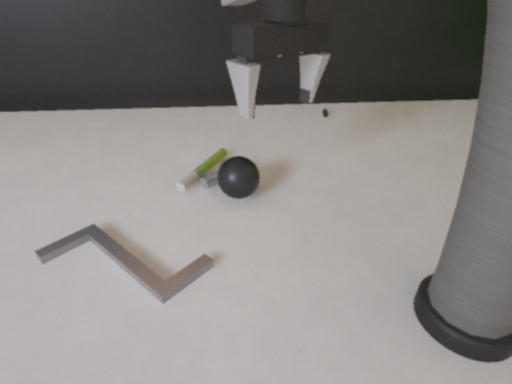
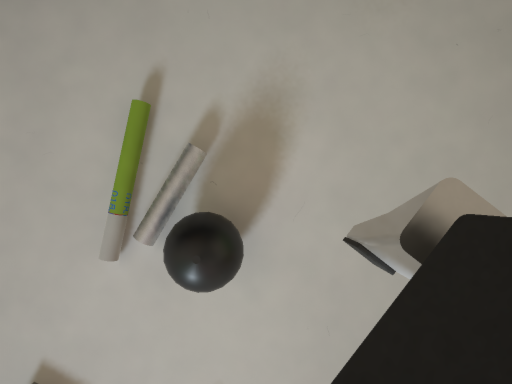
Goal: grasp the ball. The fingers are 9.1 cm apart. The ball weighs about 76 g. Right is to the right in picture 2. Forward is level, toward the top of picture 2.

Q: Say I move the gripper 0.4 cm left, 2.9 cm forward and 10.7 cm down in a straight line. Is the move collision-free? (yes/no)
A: no
